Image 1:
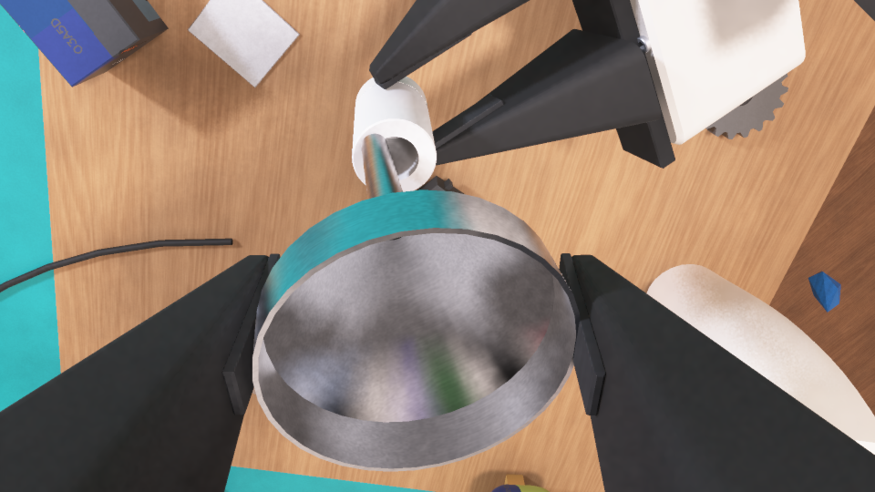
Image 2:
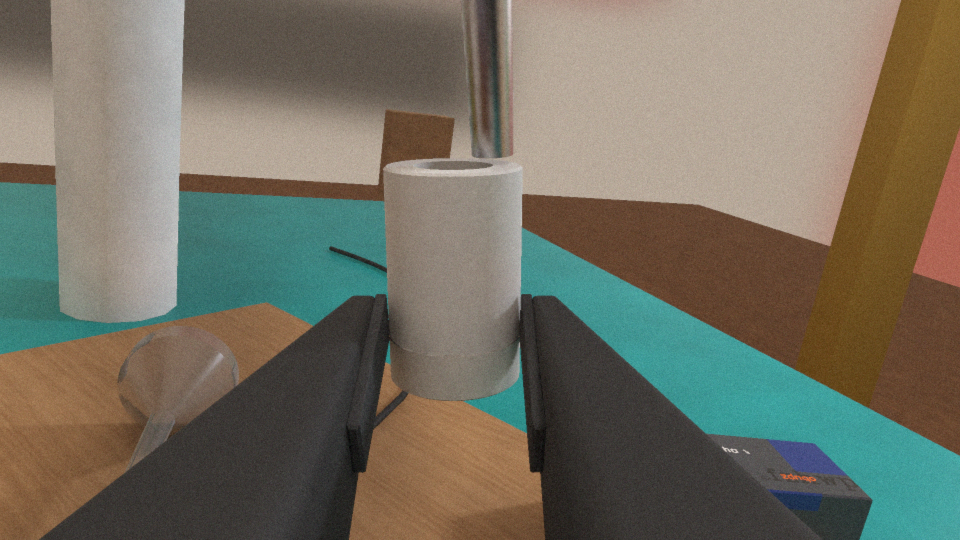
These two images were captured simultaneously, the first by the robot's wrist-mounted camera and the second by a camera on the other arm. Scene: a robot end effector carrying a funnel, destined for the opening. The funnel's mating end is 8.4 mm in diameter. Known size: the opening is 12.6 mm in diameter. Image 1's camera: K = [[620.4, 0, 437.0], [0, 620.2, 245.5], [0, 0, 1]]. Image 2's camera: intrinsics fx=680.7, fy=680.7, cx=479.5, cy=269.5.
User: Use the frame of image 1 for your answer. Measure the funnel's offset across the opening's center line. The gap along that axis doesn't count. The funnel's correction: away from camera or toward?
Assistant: Away from the camera.

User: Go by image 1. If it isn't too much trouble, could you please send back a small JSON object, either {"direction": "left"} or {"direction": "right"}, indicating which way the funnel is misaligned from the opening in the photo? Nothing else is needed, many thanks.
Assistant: {"direction": "left"}

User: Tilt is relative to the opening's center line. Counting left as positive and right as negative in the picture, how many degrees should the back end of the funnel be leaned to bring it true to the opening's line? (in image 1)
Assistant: 5°

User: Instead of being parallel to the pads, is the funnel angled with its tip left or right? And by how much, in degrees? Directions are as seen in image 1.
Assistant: 11 degrees left

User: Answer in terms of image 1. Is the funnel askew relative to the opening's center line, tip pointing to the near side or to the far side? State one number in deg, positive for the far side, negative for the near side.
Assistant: 0

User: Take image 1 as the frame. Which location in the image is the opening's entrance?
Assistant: x=394, y=159

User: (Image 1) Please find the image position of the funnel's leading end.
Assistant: x=374, y=145

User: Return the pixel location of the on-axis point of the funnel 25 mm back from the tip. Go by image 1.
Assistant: x=385, y=194

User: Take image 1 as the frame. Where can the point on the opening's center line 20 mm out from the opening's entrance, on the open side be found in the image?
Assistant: x=396, y=197

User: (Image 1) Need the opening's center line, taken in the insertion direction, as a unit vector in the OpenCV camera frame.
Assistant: [-0.08, -0.56, 0.82]

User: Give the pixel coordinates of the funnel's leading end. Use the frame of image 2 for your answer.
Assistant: x=492, y=154

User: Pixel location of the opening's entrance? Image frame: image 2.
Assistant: x=453, y=165

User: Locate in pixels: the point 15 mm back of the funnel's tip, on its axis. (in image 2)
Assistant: x=488, y=56

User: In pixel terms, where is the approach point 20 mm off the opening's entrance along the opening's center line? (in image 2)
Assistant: x=451, y=30

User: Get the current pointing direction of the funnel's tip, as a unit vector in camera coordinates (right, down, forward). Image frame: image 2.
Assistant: [0.05, 0.94, 0.34]

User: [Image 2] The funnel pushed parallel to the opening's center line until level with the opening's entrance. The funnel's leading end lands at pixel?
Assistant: x=492, y=163

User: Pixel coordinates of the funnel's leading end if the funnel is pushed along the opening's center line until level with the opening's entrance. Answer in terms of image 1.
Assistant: x=374, y=143
